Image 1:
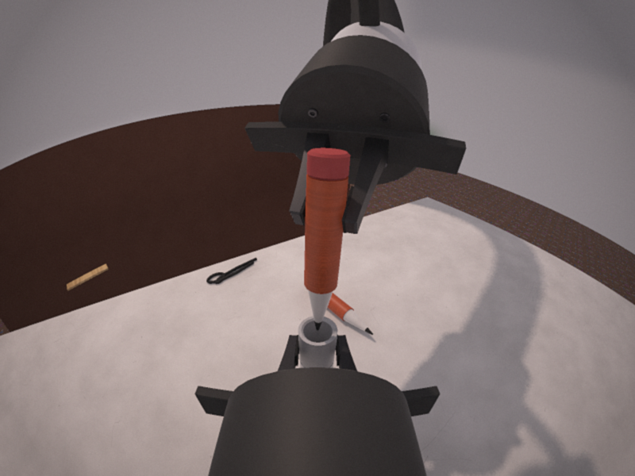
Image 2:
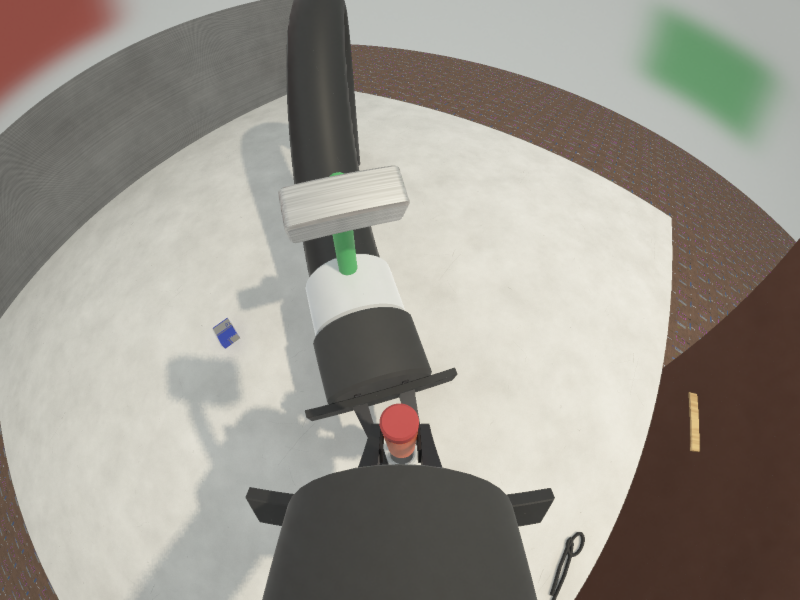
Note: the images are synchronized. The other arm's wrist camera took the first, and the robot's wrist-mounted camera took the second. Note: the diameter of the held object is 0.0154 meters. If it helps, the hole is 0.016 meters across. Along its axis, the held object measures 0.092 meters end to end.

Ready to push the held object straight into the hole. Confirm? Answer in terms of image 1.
Yes. It's lined up and straight, so push it straight in.
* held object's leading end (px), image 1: [317, 329]
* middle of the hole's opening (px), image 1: [317, 329]
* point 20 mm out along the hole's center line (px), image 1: [318, 304]
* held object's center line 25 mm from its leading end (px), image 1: [319, 295]
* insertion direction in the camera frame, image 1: [-0.02, 0.86, 0.50]
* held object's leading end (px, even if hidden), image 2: [402, 452]
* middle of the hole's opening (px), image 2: [401, 452]
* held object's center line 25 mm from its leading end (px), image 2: [401, 446]
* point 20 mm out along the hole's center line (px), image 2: [402, 447]
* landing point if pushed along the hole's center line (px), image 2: [402, 452]
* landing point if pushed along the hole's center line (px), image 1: [317, 329]
